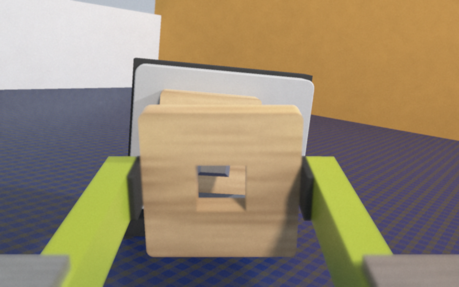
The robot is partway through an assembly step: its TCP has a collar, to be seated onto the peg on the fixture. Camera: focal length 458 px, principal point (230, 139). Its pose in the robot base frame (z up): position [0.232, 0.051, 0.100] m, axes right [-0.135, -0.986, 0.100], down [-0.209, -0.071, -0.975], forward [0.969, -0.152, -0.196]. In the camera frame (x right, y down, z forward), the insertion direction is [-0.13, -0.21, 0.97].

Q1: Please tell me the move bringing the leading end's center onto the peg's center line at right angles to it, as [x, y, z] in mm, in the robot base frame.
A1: [0.0, -2.1, -5.2]
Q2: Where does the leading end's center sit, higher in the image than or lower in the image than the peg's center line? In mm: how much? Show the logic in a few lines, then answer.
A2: Leading end at (221, 176), peg at (214, 160)
Gap along the axis ≈ 39.7 mm
Pushed straight on, it lands at (210, 147)
Its miss has a component of 13.2 px toward the top of the picture
Scale that way ≈ 2.44 px/mm
Offset = 13.2 / 2.44 = 5.4 mm
Answer: higher, 5.4 mm
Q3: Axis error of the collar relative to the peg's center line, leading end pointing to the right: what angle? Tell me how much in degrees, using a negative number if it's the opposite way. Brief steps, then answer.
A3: Leading end at (221, 176)
10 mm back along its center line: (221, 190)
If it were straight, that would be at (225, 186)
The difference has a component of 4.5 px to the left
At about 3.41 px/mm, that's 4.5 / 3.41 = 1.3 mm
Its rear end leans asin(1.3 / 10) = 7° that way, so its leading end points to the right
Answer: 7
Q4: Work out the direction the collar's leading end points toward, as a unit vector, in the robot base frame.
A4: [0.98, -0.12, 0.13]
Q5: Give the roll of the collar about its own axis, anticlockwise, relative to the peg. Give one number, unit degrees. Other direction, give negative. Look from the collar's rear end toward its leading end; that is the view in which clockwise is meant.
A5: 6
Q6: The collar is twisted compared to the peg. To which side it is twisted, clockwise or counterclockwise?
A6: Counterclockwise
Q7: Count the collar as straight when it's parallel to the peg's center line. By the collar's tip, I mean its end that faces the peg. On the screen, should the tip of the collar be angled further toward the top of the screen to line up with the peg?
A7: No
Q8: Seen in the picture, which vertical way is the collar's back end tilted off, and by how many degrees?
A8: Down, 7°
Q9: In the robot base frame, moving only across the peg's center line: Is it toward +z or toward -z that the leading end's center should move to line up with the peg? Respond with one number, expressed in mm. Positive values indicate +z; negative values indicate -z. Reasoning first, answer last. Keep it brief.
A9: Move to the right ≈ 1.6 mm, along [0.00, -0.99, 0.10]
Move toward the bottom of the picture ≈ 5.4 mm, along [0.00, -0.10, -0.99]
z: 1.6 × 0.1 + 5.4 × -0.99 = -5.2 mm
Answer: -5.2
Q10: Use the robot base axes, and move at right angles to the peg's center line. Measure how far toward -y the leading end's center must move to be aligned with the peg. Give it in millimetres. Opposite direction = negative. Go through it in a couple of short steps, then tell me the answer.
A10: Move to the right ≈ 1.6 mm, along [0.00, -0.99, 0.10]
Move toward the bottom of the picture ≈ 5.4 mm, along [0.00, -0.10, -0.99]
y: 1.6 × -0.99 + 5.4 × -0.1 = -2.1 mm
Answer: 2.1
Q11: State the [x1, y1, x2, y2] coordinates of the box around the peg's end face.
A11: [200, 147, 227, 173]
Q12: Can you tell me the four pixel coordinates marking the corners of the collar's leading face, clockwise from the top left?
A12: (143, 104), (299, 104), (292, 241), (151, 241)
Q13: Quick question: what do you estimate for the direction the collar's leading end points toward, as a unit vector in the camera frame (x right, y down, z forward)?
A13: [0.00, -0.32, 0.95]
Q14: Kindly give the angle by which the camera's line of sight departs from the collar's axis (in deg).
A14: 23 degrees
